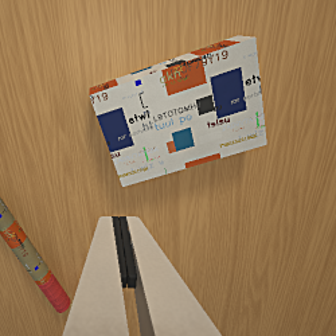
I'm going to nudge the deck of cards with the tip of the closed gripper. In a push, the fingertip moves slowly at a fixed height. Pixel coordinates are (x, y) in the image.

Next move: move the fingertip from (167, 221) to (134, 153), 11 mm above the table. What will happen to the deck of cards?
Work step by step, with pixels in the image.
In the image, it goes mostly up.
The center of mass is at (176, 115).
The push's line passes left of the center of mass.
Pushing up, left of the center of mass, turns it clockwise.
Answer: It slides, and turns clockwise by about 20° (seen from above).
